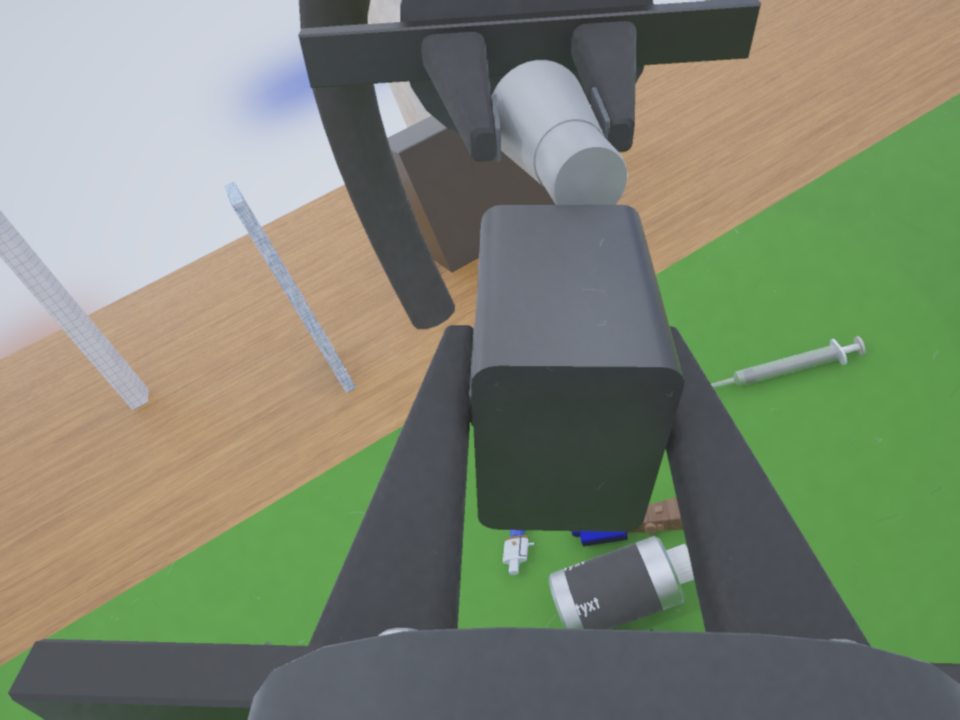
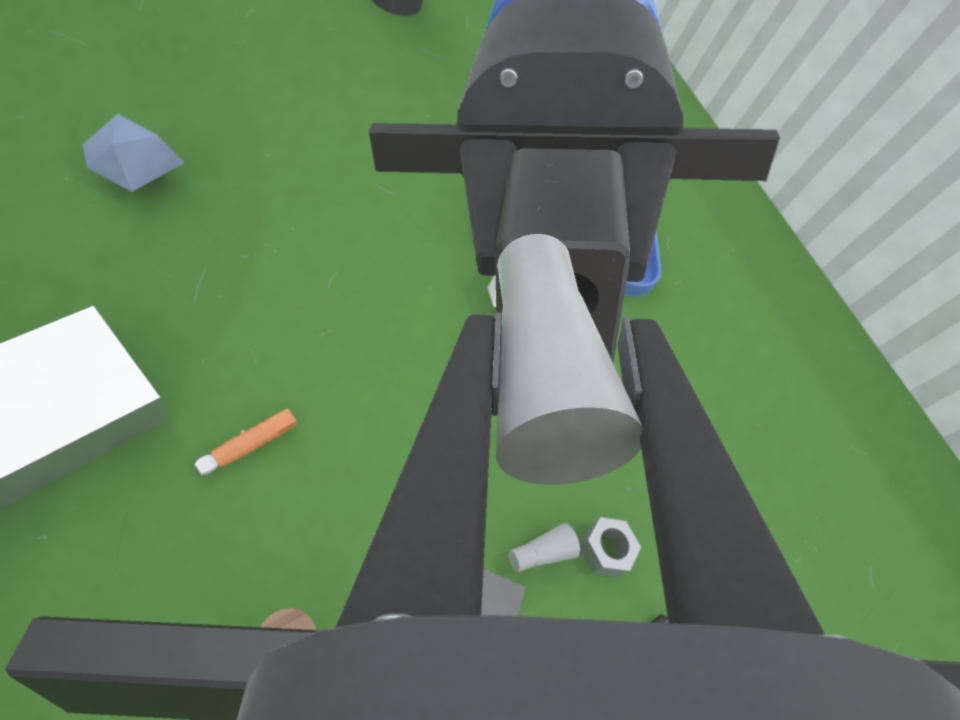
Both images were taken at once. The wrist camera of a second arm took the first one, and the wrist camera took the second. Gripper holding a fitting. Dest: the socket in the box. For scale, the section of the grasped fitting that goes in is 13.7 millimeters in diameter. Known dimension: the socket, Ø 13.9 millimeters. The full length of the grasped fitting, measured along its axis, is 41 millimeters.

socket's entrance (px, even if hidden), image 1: (548, 268)
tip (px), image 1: (590, 184)
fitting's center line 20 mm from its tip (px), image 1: (561, 145)
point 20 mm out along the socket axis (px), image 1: (544, 209)
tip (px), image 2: (533, 260)
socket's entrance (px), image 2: (565, 298)
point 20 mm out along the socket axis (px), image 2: (562, 366)
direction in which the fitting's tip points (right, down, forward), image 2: [-0.08, -0.78, 0.62]
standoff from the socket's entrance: 6 mm
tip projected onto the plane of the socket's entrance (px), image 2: (534, 242)
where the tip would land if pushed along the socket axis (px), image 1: (593, 201)
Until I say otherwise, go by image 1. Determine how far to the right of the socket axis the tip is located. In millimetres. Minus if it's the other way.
9
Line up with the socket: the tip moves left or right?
left
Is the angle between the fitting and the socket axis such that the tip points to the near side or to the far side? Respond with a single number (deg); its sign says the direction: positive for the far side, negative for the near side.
-5
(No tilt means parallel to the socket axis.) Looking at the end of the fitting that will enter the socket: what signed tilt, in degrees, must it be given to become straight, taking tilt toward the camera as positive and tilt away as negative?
-5°
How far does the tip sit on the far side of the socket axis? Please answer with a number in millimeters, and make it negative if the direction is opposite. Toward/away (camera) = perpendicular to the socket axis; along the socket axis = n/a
-12
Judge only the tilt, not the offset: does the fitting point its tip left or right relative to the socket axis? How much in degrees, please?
12° right
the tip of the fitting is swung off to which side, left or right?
right
